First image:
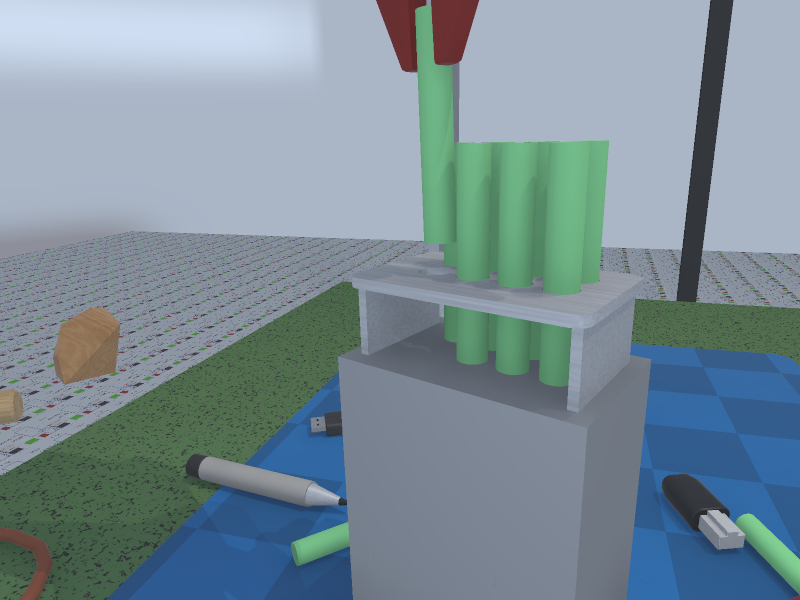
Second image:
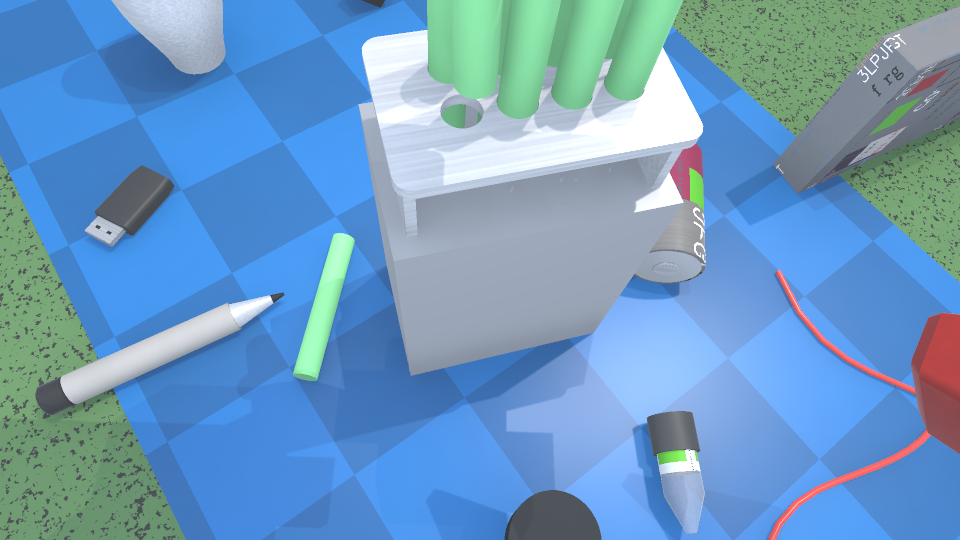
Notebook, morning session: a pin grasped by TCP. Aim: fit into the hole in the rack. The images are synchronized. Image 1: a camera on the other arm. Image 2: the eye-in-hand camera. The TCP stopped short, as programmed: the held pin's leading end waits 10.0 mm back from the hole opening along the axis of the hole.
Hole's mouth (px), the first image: (434, 271)
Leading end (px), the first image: (440, 241)
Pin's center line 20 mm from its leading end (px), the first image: (438, 175)
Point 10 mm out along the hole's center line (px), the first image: (434, 240)
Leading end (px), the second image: (475, 81)
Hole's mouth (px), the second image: (461, 111)
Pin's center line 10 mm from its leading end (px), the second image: (476, 48)
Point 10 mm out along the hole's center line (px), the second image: (463, 81)
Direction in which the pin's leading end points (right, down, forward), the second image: [-0.02, 0.44, 0.90]
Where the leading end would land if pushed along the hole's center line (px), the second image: (473, 111)
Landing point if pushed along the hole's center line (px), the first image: (440, 272)
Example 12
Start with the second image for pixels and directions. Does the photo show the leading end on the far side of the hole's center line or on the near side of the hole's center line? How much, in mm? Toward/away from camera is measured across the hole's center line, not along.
0.2 mm to the far side
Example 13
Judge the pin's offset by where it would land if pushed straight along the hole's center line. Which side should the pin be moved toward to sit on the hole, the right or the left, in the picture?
left
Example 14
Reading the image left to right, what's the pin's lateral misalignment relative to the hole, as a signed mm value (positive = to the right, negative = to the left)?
+2.7 mm
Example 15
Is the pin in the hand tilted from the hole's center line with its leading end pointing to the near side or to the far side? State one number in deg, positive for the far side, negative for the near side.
0
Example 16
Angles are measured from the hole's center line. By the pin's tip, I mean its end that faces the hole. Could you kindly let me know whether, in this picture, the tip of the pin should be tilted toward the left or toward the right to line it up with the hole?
The tip should be tilted toward the left.
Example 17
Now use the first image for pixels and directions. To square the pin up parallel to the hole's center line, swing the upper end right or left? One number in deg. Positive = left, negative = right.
-1
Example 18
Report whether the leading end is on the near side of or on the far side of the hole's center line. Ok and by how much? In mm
2.0 mm to the near side
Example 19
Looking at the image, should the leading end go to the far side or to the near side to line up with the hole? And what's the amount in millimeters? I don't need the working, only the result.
2.0 mm to the far side
